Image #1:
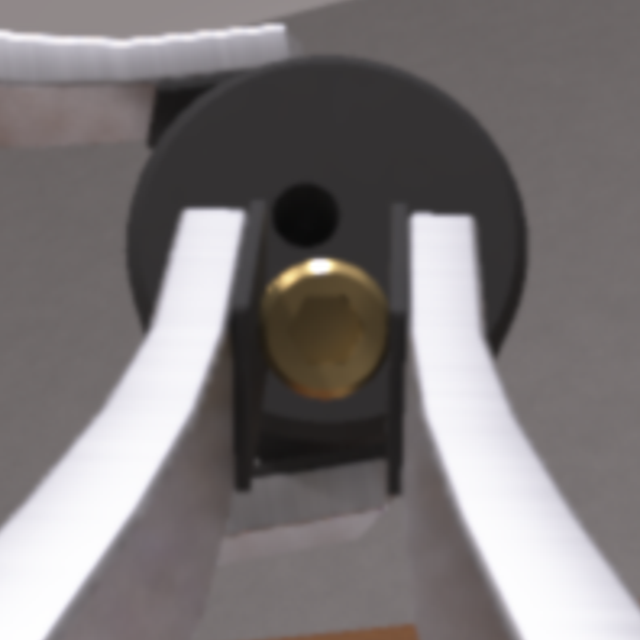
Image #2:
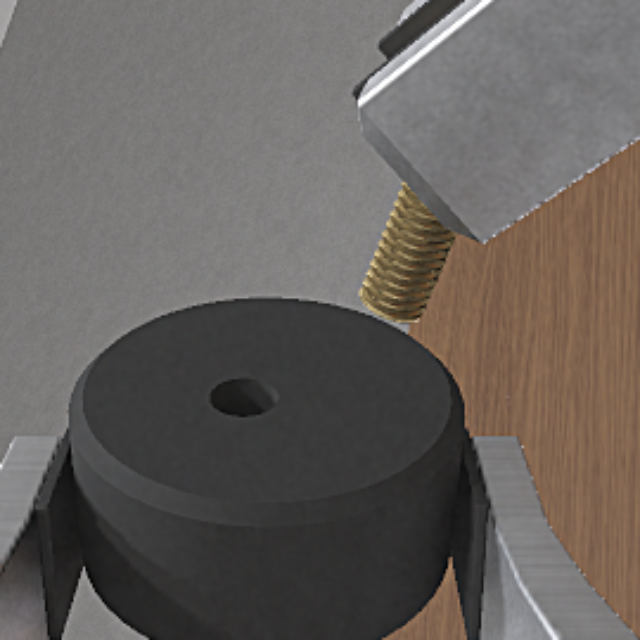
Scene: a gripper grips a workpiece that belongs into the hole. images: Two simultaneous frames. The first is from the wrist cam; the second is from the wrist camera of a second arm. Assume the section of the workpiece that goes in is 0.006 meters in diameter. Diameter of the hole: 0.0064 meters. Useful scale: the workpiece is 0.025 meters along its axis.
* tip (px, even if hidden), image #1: (305, 321)
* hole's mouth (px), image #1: (305, 215)
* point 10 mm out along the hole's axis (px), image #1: (307, 178)
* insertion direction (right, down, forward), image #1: [-0.05, 0.38, 0.92]
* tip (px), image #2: (390, 305)
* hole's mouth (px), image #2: (243, 397)
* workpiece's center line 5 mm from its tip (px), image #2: (410, 256)
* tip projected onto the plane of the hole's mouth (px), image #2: (383, 415)
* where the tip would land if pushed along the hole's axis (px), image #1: (303, 355)

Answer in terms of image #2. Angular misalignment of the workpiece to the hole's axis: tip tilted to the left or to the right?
left

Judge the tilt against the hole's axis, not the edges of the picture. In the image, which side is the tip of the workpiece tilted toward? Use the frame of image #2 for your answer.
Left

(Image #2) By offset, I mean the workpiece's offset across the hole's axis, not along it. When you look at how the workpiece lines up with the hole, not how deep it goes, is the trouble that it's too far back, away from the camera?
No

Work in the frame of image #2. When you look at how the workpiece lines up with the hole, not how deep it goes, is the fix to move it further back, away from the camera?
Yes

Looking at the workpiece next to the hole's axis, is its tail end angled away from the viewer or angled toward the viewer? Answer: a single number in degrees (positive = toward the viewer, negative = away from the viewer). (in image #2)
0
